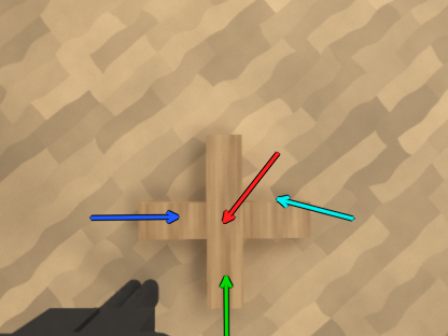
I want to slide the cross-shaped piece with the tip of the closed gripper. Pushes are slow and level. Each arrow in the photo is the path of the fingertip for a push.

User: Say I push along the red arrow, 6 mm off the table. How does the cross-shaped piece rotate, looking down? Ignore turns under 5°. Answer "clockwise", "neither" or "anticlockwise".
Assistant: neither
